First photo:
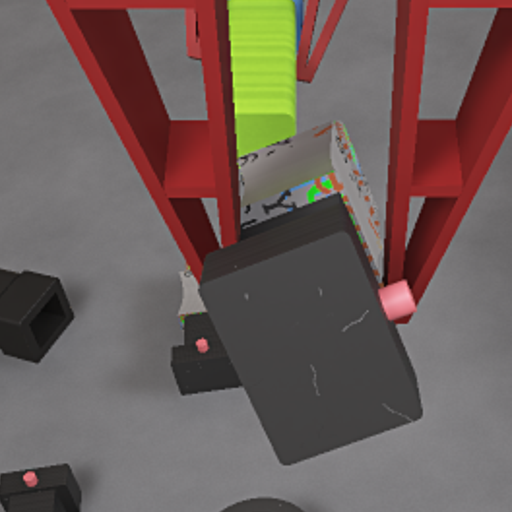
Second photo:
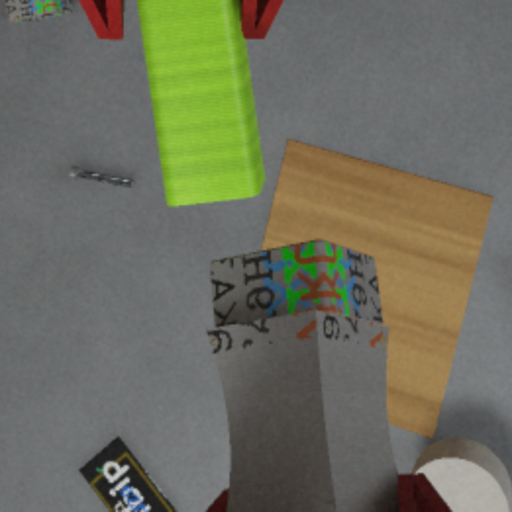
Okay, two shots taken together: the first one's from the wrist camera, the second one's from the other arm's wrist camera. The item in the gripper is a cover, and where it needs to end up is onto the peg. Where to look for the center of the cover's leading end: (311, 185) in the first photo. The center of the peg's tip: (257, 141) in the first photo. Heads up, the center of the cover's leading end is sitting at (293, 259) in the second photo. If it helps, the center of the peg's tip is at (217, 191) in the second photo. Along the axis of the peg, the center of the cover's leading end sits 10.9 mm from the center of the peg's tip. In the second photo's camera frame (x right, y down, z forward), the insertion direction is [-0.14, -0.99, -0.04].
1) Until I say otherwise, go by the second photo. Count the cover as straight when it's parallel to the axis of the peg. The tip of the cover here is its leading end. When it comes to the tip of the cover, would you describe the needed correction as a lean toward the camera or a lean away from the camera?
Toward
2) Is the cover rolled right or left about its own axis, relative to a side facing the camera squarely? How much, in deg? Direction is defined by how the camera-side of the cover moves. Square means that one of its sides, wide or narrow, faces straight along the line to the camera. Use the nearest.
27° left
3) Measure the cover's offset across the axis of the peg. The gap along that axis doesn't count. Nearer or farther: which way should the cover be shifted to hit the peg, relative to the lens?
Farther
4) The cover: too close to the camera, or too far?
Too close
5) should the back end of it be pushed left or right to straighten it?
right
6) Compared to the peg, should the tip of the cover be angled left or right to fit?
Left.
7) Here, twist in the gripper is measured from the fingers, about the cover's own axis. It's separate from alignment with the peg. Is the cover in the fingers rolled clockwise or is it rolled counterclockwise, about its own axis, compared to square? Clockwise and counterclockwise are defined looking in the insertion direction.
counterclockwise
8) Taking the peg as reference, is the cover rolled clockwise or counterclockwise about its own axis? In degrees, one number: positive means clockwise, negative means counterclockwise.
-22
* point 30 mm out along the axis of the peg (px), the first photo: (252, 271)
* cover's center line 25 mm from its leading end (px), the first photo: (311, 236)
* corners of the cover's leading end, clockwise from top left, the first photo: (241, 156), (341, 117), (379, 212), (282, 249)
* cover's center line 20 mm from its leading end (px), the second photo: (308, 408)
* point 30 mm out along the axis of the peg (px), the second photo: (247, 397)
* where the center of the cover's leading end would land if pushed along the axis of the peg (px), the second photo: (282, 183)
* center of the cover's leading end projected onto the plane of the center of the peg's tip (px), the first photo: (310, 140)
